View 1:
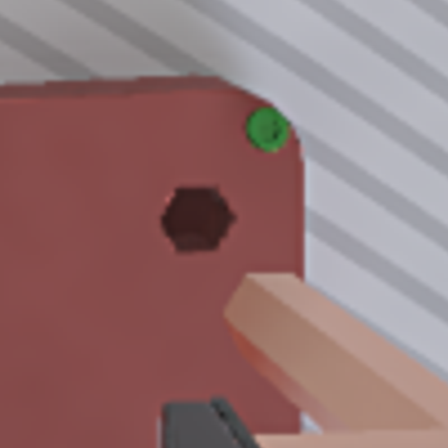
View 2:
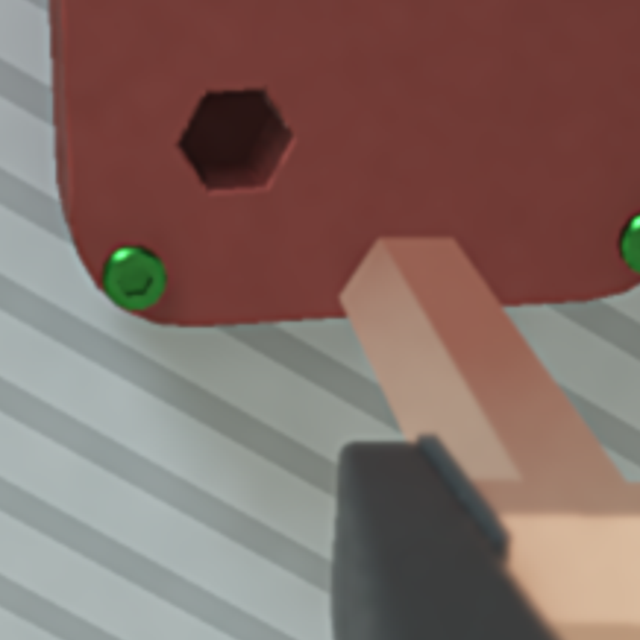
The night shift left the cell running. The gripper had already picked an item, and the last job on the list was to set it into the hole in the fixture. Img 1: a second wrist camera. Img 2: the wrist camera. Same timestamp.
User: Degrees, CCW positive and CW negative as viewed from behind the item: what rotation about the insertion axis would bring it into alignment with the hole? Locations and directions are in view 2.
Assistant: 4°
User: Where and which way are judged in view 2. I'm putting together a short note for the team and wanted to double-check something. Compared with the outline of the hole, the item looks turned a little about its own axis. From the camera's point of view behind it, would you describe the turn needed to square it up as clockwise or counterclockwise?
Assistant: Counterclockwise
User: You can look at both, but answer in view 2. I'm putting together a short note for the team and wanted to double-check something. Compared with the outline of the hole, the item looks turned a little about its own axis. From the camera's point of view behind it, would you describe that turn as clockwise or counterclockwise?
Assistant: Clockwise
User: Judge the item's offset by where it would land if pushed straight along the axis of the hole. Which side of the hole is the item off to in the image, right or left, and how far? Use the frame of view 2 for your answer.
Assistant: Right, 4.2 mm
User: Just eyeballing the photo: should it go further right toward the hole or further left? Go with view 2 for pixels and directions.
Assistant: It should go further left.
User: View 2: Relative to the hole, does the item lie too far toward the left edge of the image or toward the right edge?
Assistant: It lies too far toward the right edge.
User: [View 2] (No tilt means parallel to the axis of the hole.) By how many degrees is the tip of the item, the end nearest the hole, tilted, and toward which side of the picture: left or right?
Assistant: 4° to the right
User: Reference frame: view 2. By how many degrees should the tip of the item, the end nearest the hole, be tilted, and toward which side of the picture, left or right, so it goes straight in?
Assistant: 4° to the left
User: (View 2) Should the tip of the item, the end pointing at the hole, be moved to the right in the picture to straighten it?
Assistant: No
